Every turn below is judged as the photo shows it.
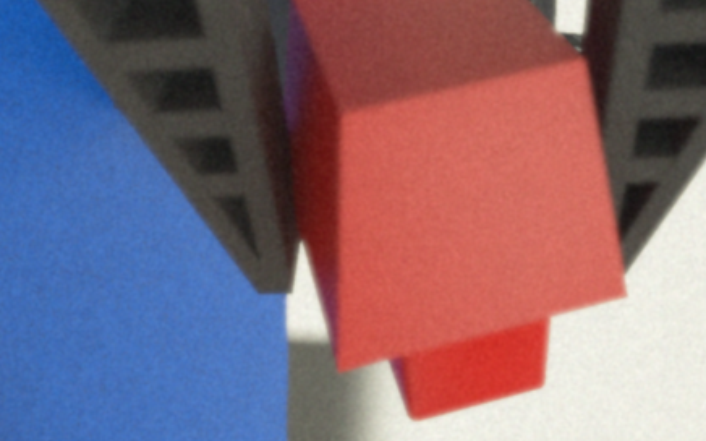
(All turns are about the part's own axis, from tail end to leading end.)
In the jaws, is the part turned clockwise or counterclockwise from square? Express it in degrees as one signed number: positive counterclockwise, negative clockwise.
+17
